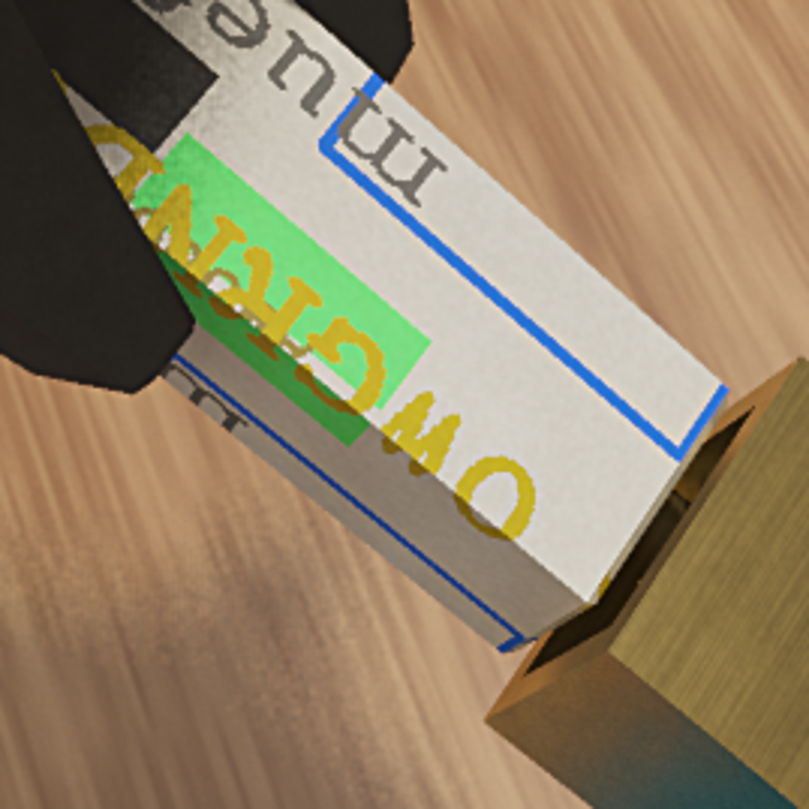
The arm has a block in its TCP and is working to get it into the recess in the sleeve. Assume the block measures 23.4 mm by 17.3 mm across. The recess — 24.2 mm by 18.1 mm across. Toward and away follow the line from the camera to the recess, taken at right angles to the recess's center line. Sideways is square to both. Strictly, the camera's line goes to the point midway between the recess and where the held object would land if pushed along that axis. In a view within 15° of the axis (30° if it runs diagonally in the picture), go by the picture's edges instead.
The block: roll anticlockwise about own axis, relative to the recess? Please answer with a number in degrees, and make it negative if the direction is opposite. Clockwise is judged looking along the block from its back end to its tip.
0
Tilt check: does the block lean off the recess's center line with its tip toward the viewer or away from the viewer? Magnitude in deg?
0°
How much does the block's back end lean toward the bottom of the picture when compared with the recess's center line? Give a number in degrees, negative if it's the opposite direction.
0
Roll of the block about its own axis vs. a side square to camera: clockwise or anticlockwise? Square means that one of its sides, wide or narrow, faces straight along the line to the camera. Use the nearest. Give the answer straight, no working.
anticlockwise
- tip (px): (620, 531)
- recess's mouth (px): (636, 544)
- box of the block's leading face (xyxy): [518, 406, 727, 650]
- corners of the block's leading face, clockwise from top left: (642, 467), (727, 406), (595, 603), (518, 650)
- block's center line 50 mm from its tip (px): (134, 118)
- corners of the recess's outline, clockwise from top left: (657, 474), (756, 404), (611, 625), (521, 678)
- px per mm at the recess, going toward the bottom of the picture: 12.0
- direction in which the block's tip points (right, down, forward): [0.76, 0.59, 0.26]
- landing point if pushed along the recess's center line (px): (636, 544)
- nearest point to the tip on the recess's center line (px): (620, 531)
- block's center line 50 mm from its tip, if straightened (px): (133, 119)
